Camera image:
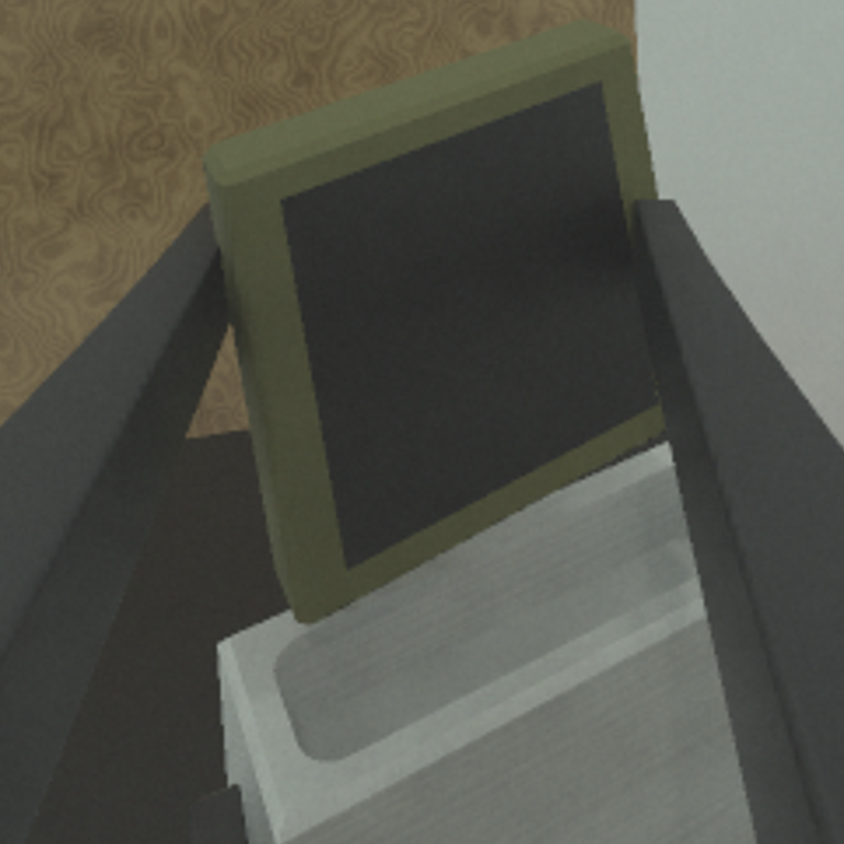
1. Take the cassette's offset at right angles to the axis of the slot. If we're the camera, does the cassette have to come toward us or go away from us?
toward us
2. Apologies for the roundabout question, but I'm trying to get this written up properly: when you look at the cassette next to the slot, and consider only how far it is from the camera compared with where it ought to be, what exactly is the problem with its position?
It's too far from the camera
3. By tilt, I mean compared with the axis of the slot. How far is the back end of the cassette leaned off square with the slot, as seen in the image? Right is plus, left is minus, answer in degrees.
-6°
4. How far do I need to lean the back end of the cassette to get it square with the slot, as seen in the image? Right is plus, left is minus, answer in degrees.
6°
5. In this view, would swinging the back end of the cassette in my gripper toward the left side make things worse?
Yes
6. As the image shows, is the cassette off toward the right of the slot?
No
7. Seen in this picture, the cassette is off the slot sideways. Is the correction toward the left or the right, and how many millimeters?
Toward the right, 3 mm
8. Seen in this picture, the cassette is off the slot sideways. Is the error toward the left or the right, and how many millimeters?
Toward the left, 3 mm
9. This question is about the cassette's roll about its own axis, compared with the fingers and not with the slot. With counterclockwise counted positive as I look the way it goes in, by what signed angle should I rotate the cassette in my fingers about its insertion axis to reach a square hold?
-26°
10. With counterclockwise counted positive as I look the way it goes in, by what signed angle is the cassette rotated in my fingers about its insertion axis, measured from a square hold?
26°
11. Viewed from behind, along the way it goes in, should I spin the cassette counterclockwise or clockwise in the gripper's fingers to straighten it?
clockwise
